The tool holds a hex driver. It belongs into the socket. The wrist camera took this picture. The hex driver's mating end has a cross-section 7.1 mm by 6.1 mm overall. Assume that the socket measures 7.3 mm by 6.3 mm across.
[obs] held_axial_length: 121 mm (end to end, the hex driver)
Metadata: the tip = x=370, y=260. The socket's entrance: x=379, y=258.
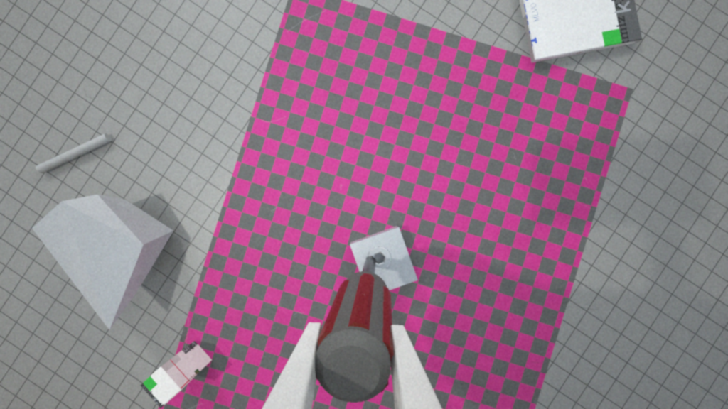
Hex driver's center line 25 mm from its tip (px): x=368, y=271
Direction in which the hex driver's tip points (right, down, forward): [0.07, -0.09, 0.99]
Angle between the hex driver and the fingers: 13 degrees

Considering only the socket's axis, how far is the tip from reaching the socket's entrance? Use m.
Hard to tell from nearly end-on: roughly 0.0000 to 0.0180 m. A side view would help.
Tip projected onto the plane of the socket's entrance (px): x=370, y=260
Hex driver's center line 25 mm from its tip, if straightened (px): x=371, y=267

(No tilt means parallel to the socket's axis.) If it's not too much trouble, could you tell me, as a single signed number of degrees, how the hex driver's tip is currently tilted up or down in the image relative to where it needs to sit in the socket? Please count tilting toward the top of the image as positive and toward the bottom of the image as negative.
+6°

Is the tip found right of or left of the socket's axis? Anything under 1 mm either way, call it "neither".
Left

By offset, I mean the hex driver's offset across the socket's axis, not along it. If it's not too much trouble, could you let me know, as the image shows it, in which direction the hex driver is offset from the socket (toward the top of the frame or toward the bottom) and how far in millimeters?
Toward the bottom of the frame, 1.2 mm

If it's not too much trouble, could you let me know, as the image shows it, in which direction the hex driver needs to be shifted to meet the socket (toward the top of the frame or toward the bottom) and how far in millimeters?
Toward the top of the frame, 1.2 mm

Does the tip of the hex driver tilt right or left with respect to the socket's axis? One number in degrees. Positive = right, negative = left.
3

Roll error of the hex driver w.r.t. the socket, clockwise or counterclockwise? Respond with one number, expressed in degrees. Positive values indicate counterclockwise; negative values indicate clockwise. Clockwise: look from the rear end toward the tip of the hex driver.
-6
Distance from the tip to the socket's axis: 0.0056 m
